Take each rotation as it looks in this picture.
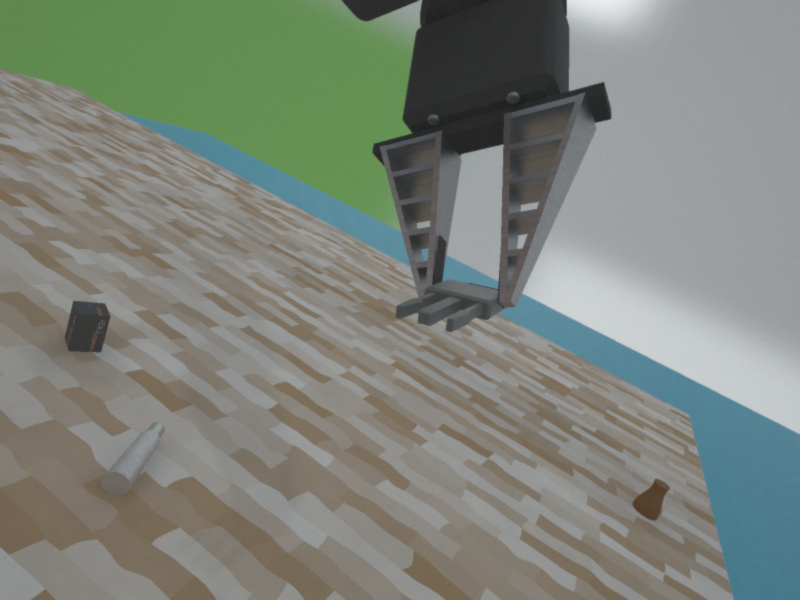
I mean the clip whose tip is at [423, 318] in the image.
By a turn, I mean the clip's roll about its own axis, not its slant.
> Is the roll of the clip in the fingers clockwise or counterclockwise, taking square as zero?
Clockwise

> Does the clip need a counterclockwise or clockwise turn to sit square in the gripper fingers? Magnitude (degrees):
Counterclockwise, 18 degrees
